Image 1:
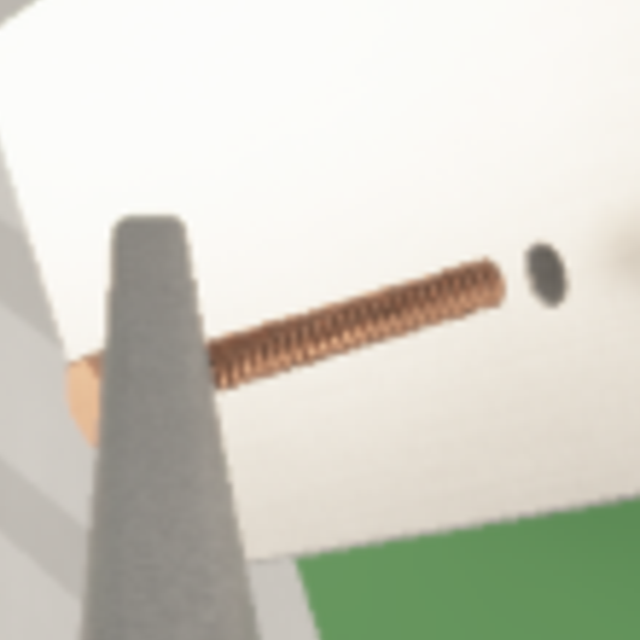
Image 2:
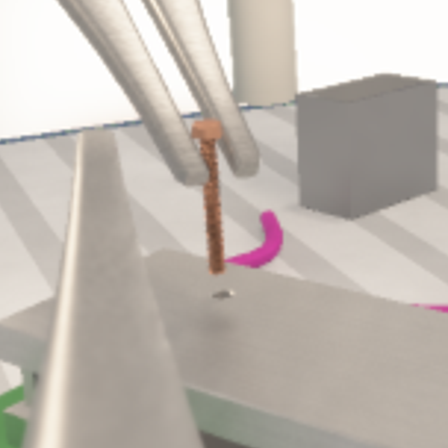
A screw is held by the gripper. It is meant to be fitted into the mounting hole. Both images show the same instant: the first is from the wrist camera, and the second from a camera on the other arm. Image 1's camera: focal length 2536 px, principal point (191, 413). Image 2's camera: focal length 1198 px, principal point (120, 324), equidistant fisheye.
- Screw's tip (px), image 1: (491, 282)
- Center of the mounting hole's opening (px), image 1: (545, 274)
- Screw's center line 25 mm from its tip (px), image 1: (102, 399)
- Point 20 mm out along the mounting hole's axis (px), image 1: (246, 365)
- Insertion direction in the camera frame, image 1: [0.84, -0.26, 0.47]
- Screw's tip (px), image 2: (217, 272)
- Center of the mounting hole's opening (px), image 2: (222, 294)
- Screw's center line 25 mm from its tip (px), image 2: (206, 127)
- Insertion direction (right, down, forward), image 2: [0.08, 0.92, 0.38]
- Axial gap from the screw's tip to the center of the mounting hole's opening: 4.0 mm
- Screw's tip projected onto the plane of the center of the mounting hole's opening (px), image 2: (218, 294)
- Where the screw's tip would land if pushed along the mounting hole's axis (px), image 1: (548, 264)
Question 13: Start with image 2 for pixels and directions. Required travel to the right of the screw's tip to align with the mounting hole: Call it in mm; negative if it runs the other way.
0.7
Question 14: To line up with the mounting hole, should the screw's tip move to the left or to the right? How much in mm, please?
Right, 0.7 mm
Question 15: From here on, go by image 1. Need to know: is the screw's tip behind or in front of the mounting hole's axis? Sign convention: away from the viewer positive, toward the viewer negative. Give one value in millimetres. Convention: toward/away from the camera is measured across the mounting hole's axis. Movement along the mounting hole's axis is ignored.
-0.5
